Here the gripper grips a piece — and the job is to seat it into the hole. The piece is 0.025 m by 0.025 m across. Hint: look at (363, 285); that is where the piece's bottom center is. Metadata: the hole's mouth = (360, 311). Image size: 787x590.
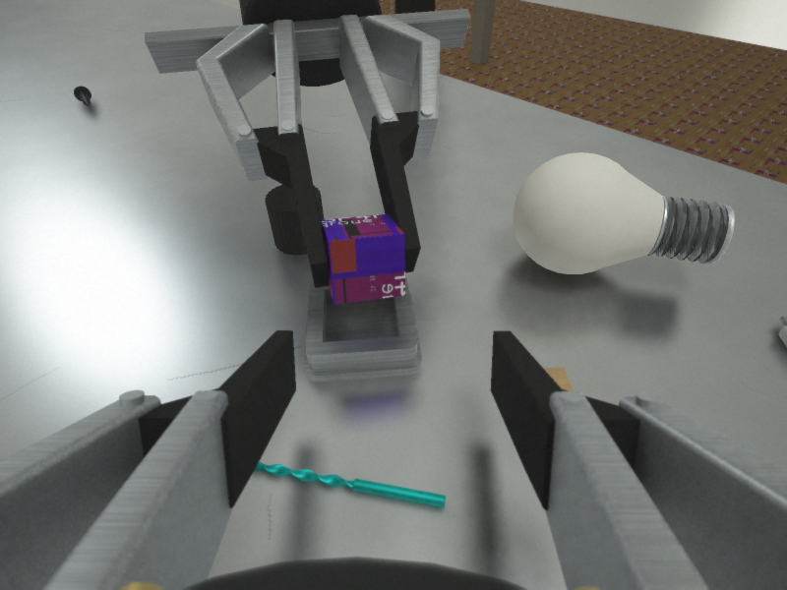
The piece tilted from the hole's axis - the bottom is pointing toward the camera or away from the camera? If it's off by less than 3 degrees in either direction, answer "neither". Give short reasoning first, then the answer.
Bottom at (363, 285)
20 mm back along its center line: (361, 233)
If it were straight, that would be at (360, 241)
The difference has a component of 10.9 px away from the camera
At about 1.75 px/mm, that's 10.9 / 1.75 = 6.2 mm
Its tail end leans asin(6.2 / 20) = 18° that way, so its bottom points toward the camera
Final answer: Toward

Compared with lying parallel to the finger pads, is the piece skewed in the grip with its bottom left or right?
Left

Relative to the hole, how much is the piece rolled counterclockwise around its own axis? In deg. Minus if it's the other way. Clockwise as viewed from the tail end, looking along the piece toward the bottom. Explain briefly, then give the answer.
Across its bottom, its midline runs from (329, 289) to (397, 281)
Matched to the hole, that would run from (329, 287) to (398, 283)
So it's rolled about 8° counterclockwise
Final answer: 8

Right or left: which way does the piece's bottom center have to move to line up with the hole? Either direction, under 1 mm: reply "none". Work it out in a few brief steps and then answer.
Bottom at (363, 285), hole at (360, 311)
Gap along the axis ≈ 14.2 mm
Pushed straight in, it lands at (366, 312)
Its miss has a component of 5.8 px right
Scale that way ≈ 2.59 px/mm
Offset = 5.8 / 2.59 = 2.2 mm
Final answer: Left

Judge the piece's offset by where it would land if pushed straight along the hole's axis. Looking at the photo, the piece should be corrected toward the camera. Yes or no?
No

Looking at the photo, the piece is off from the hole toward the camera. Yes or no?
Yes

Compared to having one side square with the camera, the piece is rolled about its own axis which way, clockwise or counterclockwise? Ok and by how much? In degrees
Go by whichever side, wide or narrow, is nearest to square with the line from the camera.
8 degrees counterclockwise

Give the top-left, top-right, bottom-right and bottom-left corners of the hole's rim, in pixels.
(324, 289), (393, 284), (400, 336), (322, 342)

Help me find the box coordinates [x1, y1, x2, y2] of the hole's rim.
[322, 284, 400, 342]

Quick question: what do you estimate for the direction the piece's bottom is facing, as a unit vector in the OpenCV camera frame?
[0.02, 0.90, 0.43]
